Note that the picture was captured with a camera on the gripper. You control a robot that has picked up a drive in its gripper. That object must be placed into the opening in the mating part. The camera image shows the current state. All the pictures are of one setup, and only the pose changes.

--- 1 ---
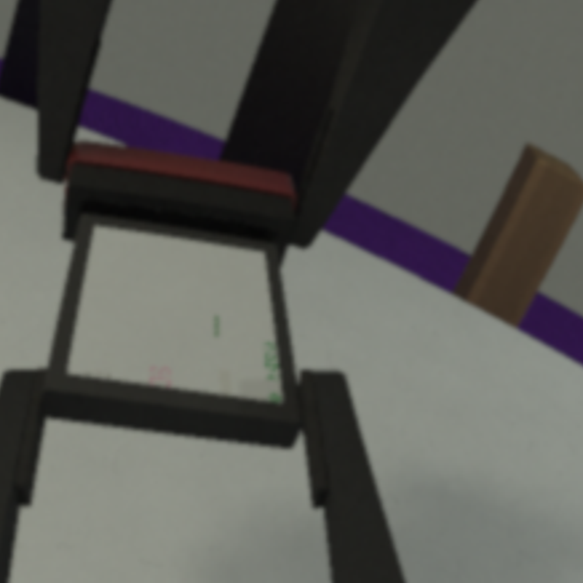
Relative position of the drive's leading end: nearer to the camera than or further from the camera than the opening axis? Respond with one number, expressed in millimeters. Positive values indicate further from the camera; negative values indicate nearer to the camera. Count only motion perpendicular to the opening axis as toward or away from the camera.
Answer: 0
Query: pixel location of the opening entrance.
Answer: (177, 229)
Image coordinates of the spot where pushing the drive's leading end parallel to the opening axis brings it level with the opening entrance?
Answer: (178, 227)
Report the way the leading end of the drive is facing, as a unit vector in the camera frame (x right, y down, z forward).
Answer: [0.00, -0.74, 0.68]
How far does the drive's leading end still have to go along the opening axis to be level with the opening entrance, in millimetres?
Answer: 7 mm

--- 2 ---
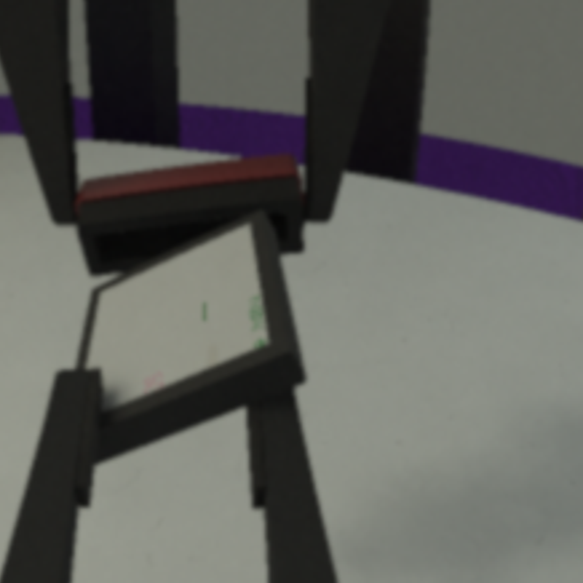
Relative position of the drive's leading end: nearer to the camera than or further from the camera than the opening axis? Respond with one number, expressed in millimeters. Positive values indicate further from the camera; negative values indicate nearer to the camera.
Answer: 2
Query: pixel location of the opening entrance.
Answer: (191, 238)
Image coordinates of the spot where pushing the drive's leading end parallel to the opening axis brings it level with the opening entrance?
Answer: (181, 243)
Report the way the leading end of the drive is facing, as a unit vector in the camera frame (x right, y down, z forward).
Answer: [0.00, -0.64, 0.76]
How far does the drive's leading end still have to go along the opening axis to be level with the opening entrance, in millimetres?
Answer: 9 mm

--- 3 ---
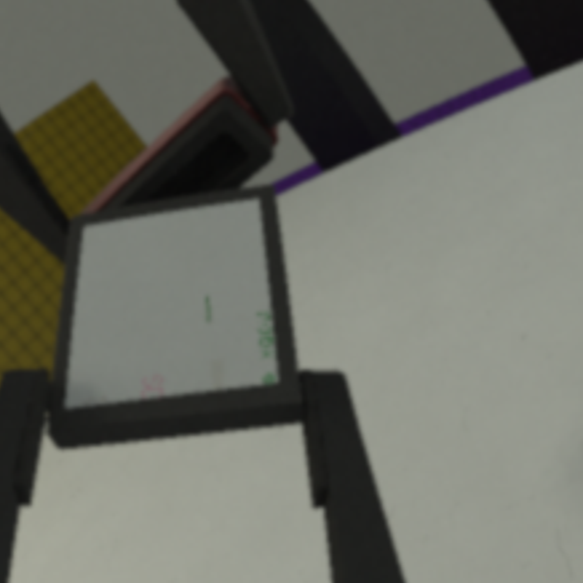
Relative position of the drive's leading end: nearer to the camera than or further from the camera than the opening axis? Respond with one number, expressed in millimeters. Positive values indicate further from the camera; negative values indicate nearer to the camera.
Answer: -2
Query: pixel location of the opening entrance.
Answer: (164, 209)
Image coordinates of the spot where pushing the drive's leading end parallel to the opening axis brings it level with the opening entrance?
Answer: (174, 204)
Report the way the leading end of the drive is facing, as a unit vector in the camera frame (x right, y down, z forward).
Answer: [-0.02, -0.85, 0.52]
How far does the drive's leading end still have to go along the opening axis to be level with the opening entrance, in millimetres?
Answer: 4 mm

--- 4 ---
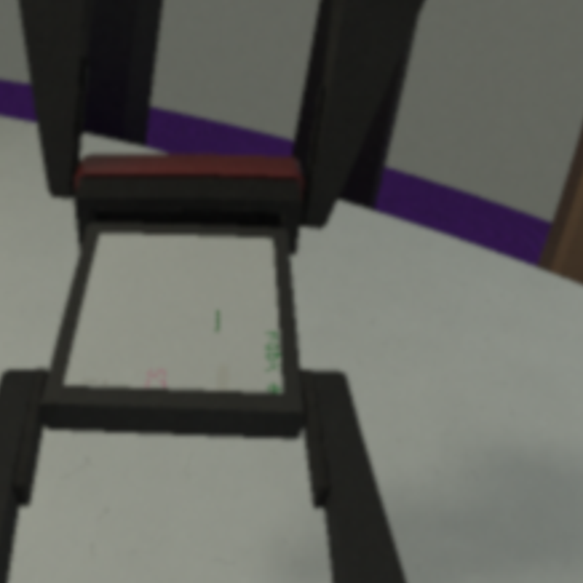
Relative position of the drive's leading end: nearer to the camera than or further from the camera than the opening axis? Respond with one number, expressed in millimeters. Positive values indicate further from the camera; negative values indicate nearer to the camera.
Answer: -3
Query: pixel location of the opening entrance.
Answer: (187, 226)
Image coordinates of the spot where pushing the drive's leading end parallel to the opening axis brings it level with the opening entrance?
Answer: (187, 217)
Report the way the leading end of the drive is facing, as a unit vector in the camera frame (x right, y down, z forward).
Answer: [0.04, -0.75, 0.66]
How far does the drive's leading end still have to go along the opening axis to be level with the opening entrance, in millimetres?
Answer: 10 mm

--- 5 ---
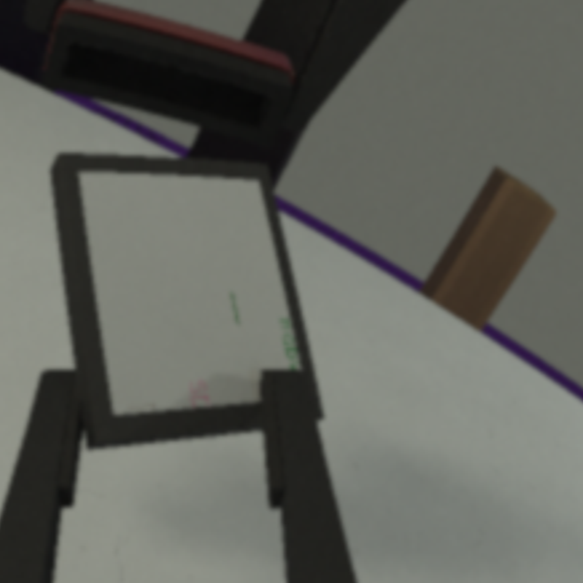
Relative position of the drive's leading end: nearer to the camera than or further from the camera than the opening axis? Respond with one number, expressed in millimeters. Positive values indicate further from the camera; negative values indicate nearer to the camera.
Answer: 11
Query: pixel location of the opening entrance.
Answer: (168, 85)
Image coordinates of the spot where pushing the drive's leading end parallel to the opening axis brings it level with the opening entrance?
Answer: (166, 124)
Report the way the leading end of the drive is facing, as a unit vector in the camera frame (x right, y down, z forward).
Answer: [-0.17, -0.97, 0.18]
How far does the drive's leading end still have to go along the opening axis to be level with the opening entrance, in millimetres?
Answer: 24 mm

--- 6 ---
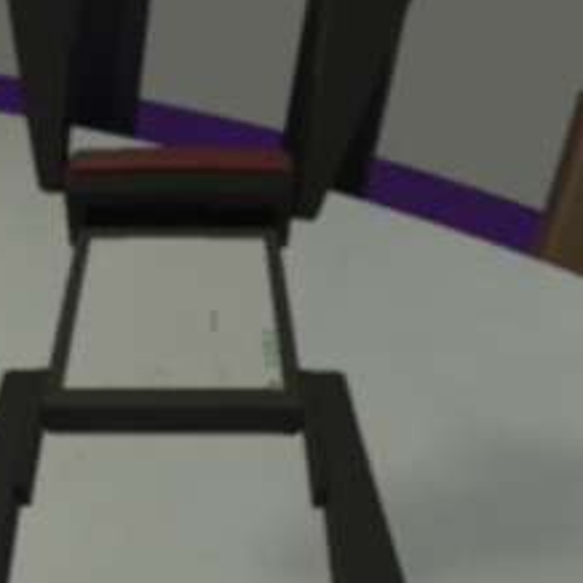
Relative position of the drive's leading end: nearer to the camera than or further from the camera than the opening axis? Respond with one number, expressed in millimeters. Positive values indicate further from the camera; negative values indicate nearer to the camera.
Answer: 0
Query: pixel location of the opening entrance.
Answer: (178, 219)
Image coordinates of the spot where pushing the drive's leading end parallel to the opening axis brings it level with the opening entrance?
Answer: (178, 219)
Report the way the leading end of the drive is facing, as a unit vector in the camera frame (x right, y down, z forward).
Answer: [0.00, -0.74, 0.68]
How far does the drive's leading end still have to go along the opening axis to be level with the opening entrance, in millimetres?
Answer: 11 mm

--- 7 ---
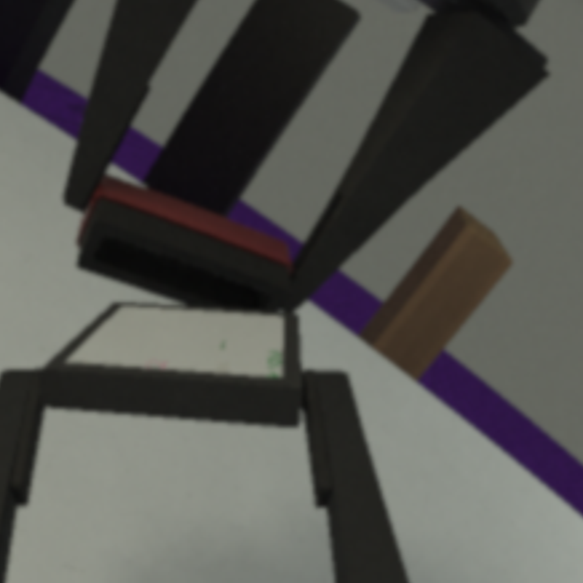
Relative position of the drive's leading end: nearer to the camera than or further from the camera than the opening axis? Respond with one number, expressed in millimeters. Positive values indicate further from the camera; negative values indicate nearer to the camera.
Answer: 3
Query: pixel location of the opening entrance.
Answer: (185, 278)
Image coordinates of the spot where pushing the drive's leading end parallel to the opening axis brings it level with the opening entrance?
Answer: (203, 286)
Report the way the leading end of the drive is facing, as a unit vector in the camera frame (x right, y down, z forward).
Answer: [0.13, -0.35, 0.93]
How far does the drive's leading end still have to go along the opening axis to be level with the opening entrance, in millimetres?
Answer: 16 mm

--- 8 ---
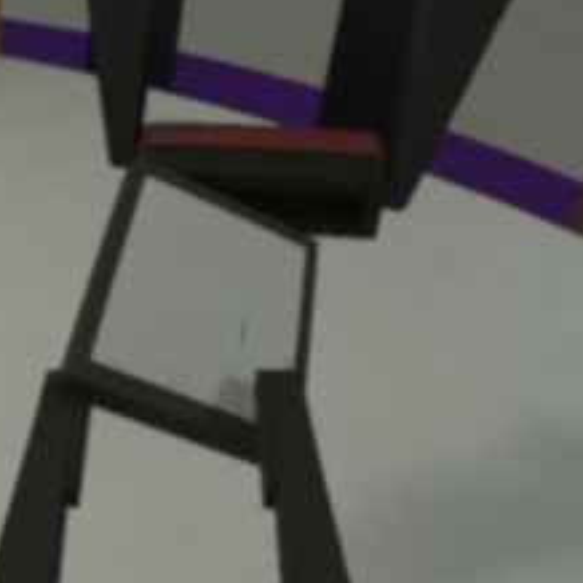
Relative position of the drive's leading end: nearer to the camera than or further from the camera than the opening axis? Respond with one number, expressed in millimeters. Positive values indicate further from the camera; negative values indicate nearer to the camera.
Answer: -1
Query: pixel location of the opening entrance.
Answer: (262, 205)
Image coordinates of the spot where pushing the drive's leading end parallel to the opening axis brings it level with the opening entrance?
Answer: (223, 203)
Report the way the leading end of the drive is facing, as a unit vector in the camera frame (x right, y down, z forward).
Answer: [0.16, -0.86, 0.49]
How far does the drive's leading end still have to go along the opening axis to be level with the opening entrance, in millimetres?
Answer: 3 mm
